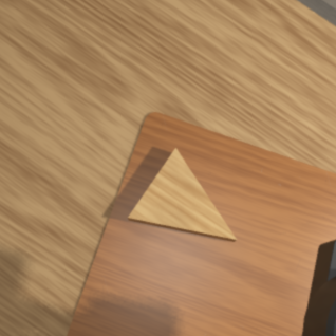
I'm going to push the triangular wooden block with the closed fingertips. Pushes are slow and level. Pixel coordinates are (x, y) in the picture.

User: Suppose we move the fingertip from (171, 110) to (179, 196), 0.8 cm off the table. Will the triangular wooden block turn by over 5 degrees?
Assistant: No.
